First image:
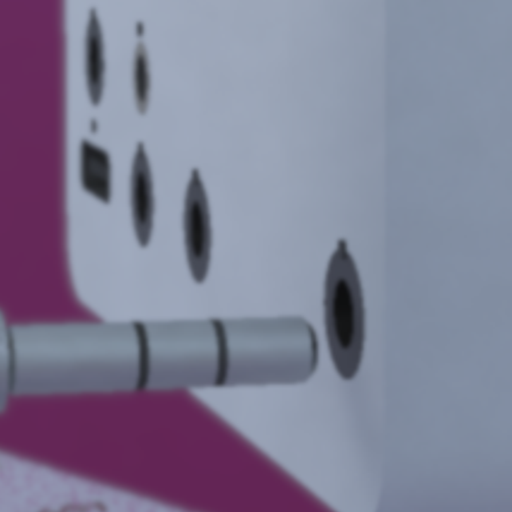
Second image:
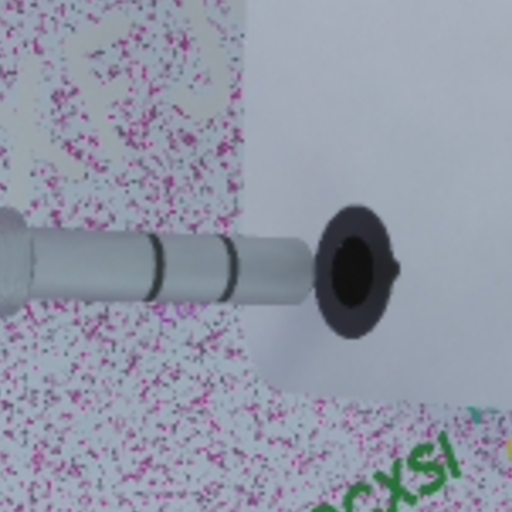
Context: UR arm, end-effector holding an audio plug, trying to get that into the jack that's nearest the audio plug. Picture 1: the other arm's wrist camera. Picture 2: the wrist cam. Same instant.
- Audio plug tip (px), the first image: (311, 349)
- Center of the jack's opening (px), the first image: (343, 313)
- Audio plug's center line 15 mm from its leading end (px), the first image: (157, 355)
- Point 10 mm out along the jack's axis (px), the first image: (242, 318)
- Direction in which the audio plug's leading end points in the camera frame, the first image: [0.98, -0.01, 0.19]
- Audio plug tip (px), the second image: (303, 272)
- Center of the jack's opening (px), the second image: (352, 272)
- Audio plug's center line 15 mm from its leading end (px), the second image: (162, 267)
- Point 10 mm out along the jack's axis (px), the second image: (259, 269)
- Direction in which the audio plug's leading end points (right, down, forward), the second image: [0.93, 0.00, 0.38]
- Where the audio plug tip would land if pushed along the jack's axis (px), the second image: (332, 272)
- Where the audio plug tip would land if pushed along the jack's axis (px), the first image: (343, 347)
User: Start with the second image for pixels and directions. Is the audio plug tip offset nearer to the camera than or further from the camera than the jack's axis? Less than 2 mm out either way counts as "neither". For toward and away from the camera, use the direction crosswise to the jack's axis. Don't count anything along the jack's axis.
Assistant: Further
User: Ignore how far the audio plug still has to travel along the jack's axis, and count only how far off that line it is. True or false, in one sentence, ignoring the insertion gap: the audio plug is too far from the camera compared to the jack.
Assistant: True, it is too far from the camera.
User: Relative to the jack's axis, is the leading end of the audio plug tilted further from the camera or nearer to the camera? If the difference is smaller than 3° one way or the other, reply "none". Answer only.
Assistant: none
